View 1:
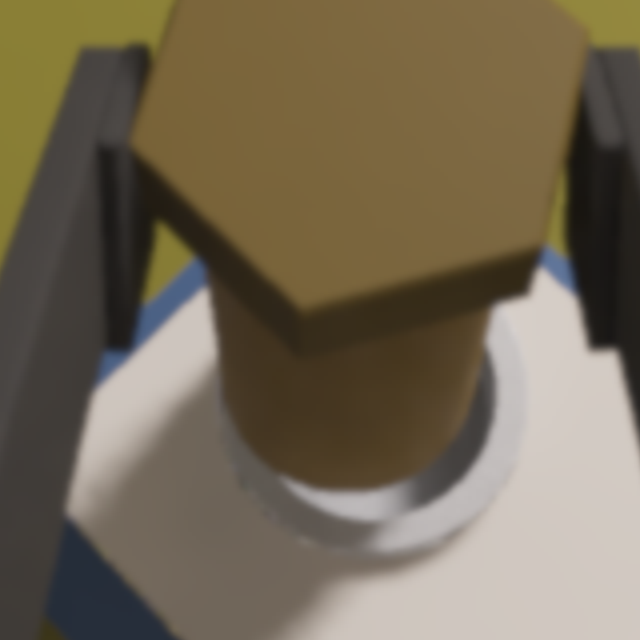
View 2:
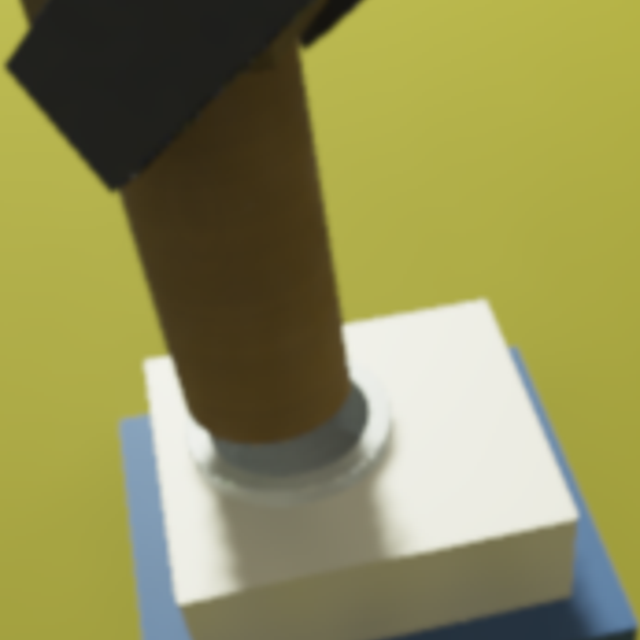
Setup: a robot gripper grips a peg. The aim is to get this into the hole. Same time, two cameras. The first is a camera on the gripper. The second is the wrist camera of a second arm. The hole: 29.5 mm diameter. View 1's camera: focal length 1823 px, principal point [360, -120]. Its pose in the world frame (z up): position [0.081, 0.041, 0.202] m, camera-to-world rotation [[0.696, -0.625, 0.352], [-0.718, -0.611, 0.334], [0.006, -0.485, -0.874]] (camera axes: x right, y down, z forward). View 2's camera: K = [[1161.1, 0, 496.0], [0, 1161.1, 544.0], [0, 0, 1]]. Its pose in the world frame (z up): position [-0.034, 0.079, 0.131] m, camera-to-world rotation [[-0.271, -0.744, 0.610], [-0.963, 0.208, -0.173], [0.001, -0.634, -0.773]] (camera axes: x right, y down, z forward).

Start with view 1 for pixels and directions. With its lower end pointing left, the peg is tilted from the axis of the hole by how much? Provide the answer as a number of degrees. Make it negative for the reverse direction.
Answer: 1
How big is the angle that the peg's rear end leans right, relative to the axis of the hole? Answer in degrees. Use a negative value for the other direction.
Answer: 1
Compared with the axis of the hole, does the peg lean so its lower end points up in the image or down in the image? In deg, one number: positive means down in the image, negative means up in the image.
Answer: 3
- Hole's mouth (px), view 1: [372, 388]
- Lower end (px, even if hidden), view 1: [347, 367]
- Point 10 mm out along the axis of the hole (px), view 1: [373, 367]
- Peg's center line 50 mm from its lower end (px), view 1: [355, 205]
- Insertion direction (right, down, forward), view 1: [-0.01, 0.49, 0.87]
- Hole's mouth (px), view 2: [288, 416]
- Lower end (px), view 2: [269, 393]
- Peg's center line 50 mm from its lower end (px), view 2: [207, 123]
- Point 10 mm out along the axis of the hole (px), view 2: [280, 374]
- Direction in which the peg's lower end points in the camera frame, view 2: [0.03, 0.66, 0.75]
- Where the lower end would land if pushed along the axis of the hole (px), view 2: [276, 425]
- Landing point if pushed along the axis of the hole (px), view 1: [347, 384]
